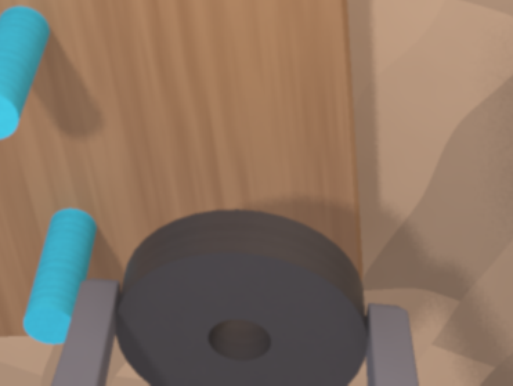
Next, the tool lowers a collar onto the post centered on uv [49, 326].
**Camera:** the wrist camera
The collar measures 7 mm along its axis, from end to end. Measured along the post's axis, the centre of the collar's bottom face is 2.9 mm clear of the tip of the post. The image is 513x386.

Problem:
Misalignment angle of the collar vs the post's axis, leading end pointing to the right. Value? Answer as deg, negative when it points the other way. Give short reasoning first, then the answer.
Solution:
Leading end at x=242, y=294
10 mm back along its center line: x=238, y=358
If it were straight, that would be at x=240, y=356
The difference has a component of 2.0 px to the left
At about 7.93 px/mm, that's 2.0 / 7.93 = 0.3 mm
Its rear end leans asin(0.3 / 10) = 2° that way, so its leading end points to the right
Answer: +2

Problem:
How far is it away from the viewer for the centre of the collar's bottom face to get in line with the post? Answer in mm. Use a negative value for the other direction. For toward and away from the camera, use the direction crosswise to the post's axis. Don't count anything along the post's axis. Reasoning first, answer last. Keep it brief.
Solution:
Leading end at x=242, y=294, post at x=49, y=326
Gap along the axis ≈ 2.9 mm
Pushed straight on, it lands at x=242, y=277
Its miss has a component of 75.2 px toward the viewer
Scale that way ≈ 4.89 px/mm
Offset = 75.2 / 4.89 = 15.4 mm
Answer: +15.4
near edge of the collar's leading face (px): x=261, y=209
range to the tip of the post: 15.0 cm
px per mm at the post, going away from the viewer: 4.6
